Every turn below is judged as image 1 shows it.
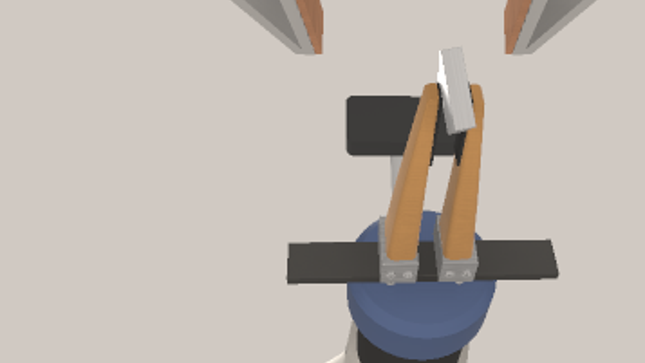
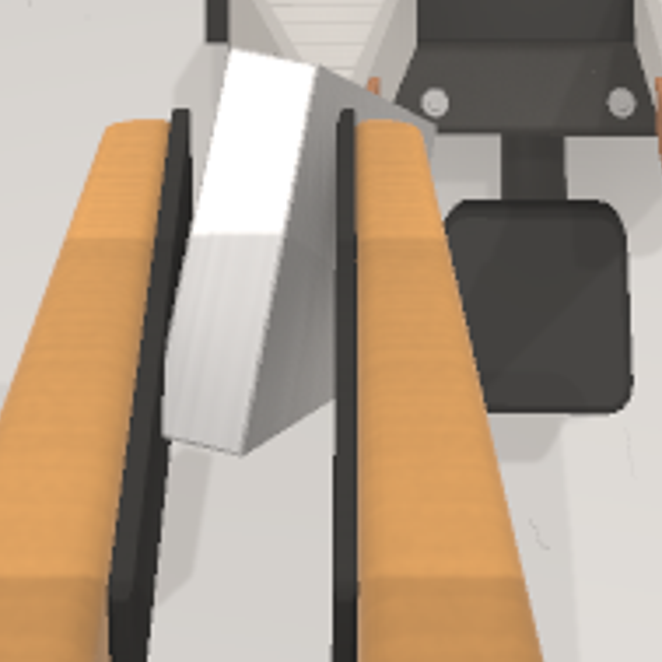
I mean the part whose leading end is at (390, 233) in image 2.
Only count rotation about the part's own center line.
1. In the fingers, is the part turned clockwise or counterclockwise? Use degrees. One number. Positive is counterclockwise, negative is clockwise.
11
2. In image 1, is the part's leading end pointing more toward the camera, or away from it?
Toward
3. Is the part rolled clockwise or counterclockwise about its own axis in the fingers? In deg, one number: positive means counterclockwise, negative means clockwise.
11
